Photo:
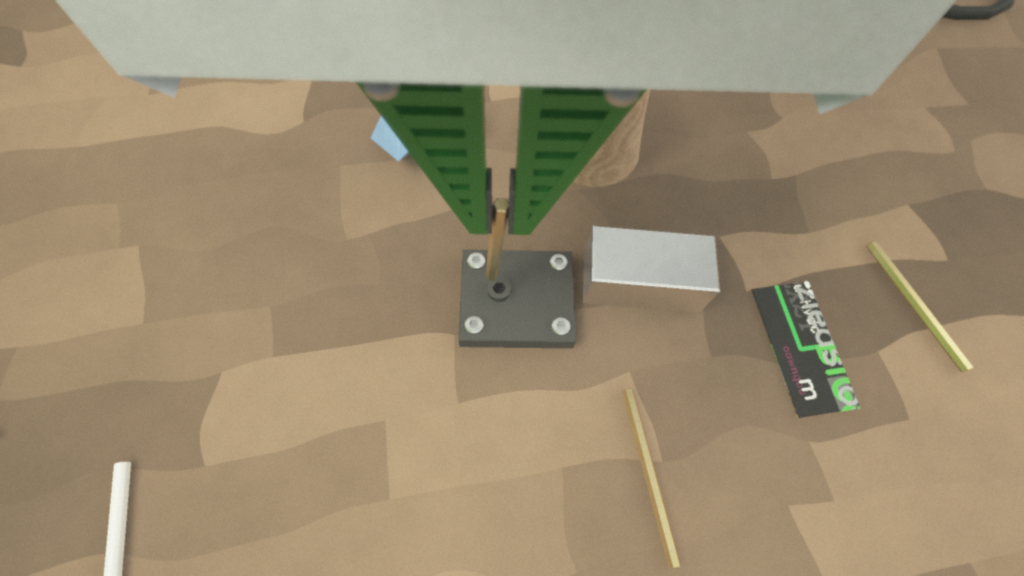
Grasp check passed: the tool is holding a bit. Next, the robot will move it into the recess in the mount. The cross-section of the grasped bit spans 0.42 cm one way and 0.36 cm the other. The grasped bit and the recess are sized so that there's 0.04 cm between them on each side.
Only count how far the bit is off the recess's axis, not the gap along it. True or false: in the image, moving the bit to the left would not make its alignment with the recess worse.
False
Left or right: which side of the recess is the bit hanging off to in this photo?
left
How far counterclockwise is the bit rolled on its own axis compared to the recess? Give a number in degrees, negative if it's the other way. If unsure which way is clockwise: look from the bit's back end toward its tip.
0
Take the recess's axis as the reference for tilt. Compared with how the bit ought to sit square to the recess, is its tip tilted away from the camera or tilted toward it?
Away from the camera
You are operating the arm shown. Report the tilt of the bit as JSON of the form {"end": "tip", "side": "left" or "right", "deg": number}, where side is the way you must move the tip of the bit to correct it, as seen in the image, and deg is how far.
{"end": "tip", "side": "right", "deg": 3}
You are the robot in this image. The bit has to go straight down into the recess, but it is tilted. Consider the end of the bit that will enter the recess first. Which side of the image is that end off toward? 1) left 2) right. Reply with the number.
1
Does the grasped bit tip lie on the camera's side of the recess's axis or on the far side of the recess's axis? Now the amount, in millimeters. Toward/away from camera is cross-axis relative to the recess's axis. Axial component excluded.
camera's side, 0.5 mm
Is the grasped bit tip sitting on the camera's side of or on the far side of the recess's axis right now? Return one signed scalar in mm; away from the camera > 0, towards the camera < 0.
-0.5
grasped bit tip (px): (491, 275)
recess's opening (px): (499, 287)
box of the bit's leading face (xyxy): [485, 270, 497, 280]
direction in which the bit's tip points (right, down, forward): [-0.08, 0.28, 0.96]
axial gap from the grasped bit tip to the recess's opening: 11.6 mm
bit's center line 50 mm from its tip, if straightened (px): (490, 194)
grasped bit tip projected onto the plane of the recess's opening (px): (491, 289)
